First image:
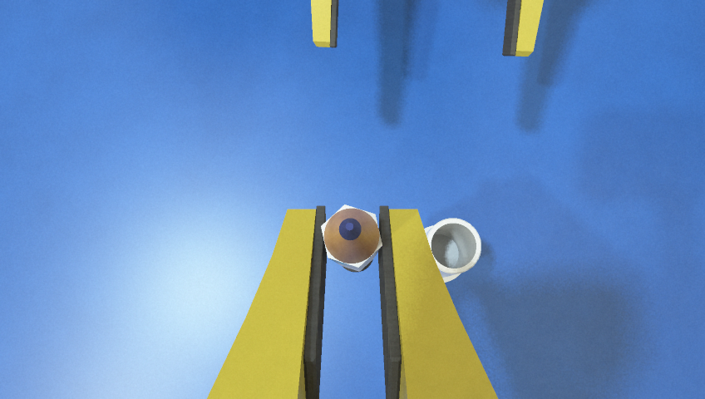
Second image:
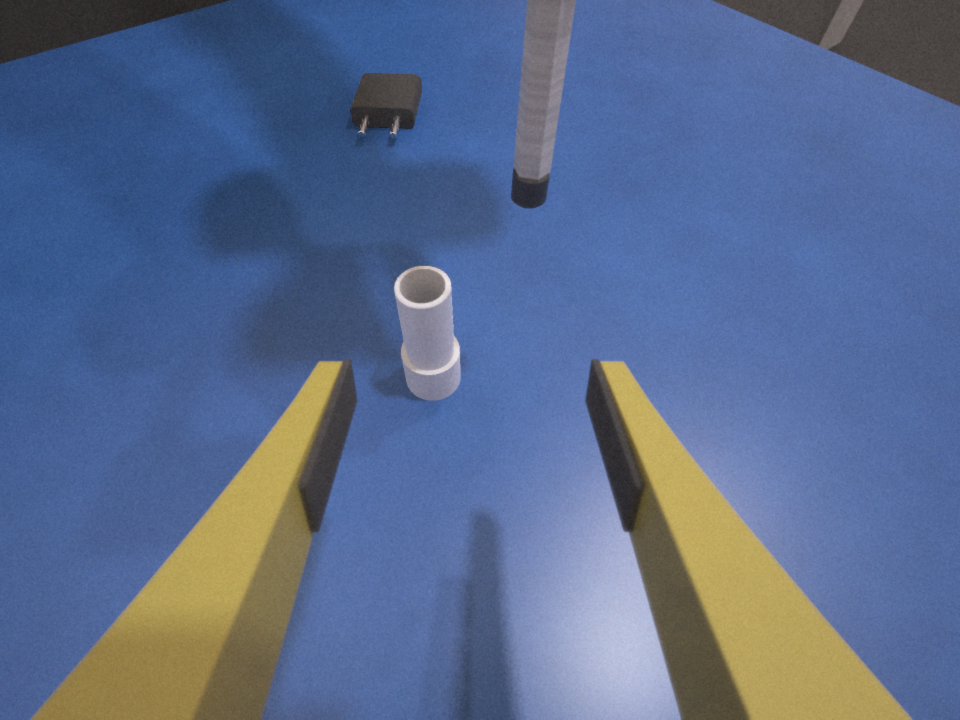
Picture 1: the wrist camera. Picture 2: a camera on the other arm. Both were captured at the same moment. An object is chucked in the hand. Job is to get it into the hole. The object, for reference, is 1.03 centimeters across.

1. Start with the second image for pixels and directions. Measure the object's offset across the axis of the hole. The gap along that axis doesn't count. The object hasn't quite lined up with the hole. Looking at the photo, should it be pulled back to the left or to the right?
It should be pulled back to the left.
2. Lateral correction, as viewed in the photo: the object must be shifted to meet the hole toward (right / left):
Left
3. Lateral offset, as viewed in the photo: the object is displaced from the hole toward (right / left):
Right
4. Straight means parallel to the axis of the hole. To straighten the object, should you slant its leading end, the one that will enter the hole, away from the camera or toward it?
away
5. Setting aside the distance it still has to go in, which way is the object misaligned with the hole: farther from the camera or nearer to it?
Farther
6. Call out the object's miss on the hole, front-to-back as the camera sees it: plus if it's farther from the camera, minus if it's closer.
+7 mm
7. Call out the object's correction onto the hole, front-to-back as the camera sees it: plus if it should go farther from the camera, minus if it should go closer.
-7 mm
